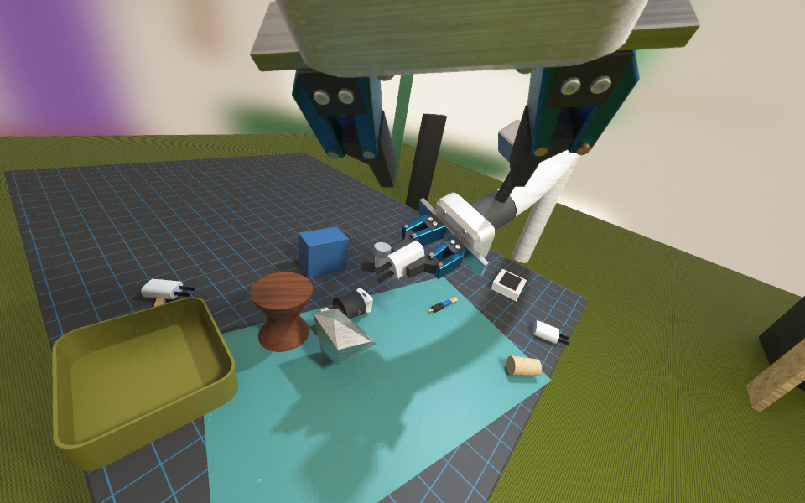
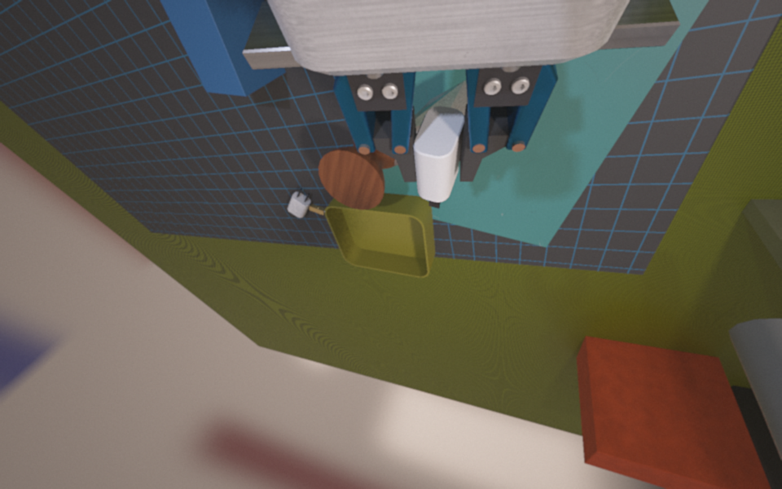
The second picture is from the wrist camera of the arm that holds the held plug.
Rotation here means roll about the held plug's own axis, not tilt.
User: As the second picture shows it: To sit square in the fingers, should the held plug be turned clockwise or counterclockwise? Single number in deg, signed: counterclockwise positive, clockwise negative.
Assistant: 17

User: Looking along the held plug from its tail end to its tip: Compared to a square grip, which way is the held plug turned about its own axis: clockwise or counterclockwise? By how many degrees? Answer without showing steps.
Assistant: clockwise, 17 degrees

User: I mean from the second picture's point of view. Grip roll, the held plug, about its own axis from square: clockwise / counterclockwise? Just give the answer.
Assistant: clockwise

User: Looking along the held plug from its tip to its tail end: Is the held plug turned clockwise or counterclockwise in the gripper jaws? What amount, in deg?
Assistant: counterclockwise, 17 degrees
